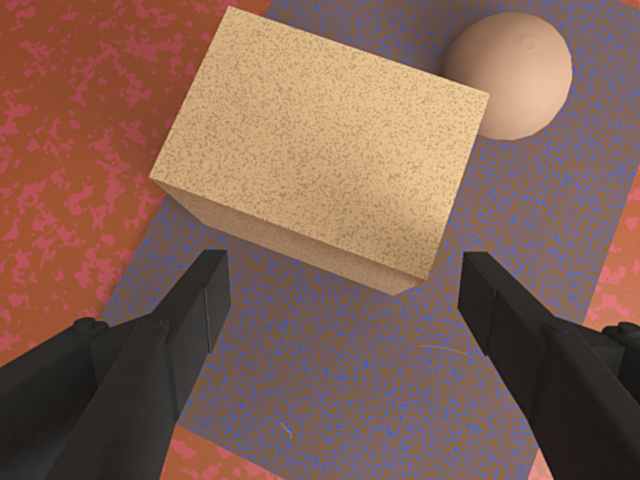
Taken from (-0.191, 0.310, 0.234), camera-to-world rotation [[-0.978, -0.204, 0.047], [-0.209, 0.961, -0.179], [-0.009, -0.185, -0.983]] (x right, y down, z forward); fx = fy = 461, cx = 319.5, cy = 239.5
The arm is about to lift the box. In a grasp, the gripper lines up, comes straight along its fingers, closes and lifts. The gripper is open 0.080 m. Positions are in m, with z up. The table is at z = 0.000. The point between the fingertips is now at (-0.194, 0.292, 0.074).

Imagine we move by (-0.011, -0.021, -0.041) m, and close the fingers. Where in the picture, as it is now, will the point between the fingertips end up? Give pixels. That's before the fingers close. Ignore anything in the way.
(374, 247)

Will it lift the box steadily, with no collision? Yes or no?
No
